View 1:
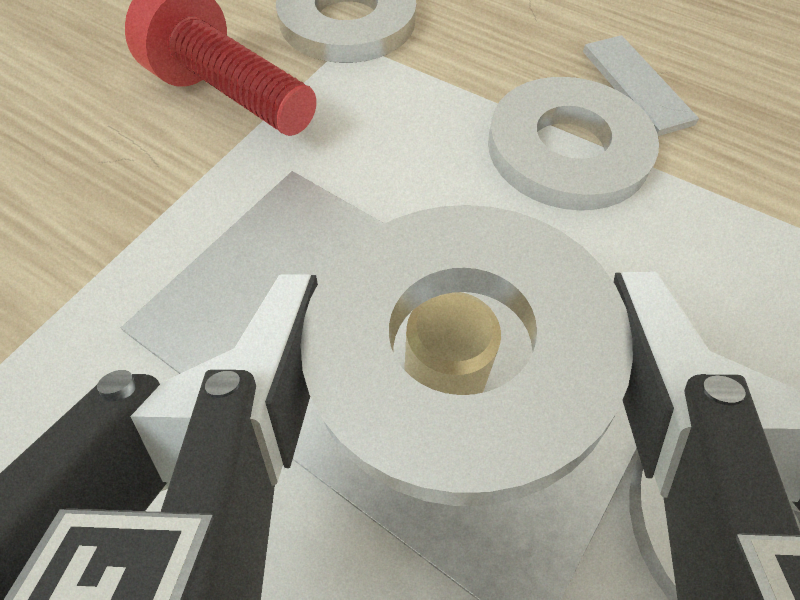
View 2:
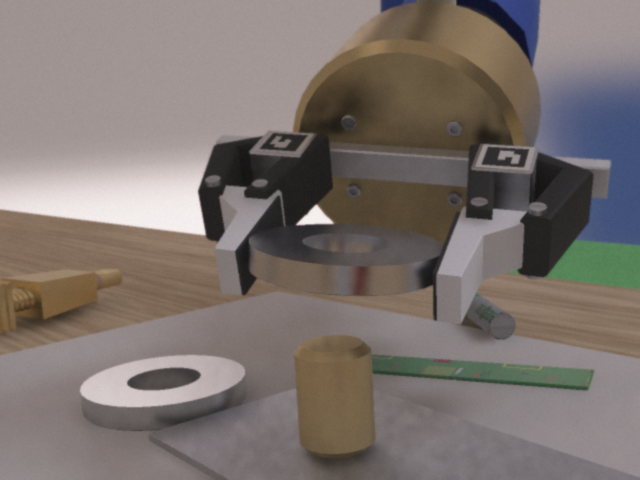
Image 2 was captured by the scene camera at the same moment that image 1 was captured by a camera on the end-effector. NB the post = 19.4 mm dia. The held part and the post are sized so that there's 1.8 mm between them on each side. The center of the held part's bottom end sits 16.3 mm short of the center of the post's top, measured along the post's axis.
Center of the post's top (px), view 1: [454, 326]
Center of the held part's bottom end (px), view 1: [461, 349]
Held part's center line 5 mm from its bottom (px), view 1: [461, 334]
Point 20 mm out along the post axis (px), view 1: [465, 271]
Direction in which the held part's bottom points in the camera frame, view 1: [0.09, 0.55, 0.83]
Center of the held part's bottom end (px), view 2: [345, 269]
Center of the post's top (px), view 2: [332, 343]
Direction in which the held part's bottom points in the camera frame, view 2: [-0.03, 0.98, 0.21]
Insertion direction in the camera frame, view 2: [0.06, 0.99, 0.15]
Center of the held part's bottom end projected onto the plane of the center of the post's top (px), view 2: [348, 329]
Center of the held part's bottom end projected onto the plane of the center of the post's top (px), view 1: [452, 387]

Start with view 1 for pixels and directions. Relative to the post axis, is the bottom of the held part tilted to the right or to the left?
Right

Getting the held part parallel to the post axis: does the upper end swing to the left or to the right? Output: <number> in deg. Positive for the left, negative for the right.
-6

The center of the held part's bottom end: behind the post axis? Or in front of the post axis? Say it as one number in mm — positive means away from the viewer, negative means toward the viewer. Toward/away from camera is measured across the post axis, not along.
-13.0
